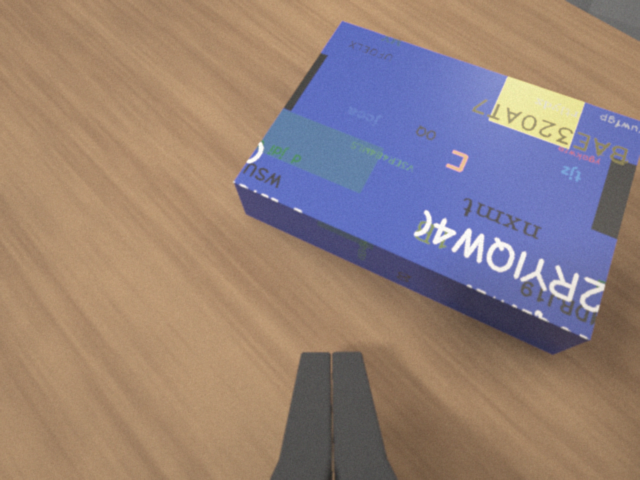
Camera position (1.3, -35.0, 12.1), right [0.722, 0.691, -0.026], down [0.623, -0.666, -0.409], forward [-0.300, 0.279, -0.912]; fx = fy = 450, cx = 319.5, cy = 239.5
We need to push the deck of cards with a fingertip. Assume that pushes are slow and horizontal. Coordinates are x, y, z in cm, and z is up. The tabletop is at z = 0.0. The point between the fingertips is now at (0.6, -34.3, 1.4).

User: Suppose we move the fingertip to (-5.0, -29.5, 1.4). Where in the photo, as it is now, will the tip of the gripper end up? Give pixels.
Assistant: (302, 129)

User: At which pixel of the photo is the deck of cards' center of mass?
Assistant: (437, 171)

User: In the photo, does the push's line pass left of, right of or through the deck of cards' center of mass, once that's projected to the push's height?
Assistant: Left of it

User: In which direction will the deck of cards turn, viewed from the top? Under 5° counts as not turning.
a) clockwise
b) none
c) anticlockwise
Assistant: a
